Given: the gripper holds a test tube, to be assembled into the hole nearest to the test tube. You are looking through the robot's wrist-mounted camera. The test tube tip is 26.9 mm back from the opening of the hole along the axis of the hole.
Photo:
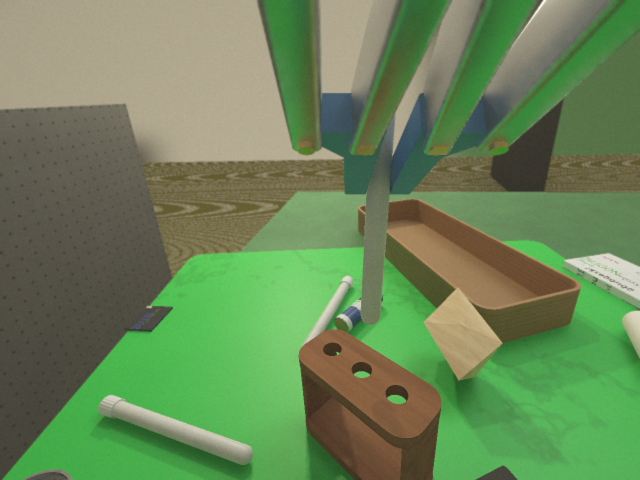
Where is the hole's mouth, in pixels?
x=361, y=369
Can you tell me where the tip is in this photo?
x=369, y=322
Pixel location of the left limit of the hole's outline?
x=351, y=369
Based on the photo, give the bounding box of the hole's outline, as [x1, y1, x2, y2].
[351, 361, 372, 377]
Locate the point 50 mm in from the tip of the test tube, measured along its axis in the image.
x=376, y=213
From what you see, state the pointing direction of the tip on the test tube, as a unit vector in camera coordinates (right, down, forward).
[0.00, 0.93, 0.37]
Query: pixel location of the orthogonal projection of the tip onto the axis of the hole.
x=361, y=322
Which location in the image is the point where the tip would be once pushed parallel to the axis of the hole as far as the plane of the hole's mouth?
x=369, y=369
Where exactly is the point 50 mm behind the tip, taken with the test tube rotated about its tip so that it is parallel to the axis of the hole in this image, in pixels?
x=370, y=214
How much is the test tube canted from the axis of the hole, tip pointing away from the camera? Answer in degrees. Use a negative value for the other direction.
-1
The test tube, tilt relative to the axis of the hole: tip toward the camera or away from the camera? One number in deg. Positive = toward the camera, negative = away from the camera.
1
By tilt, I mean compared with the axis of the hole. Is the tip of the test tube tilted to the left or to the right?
The tip is tilted to the left.
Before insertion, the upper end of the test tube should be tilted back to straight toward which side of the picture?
Left
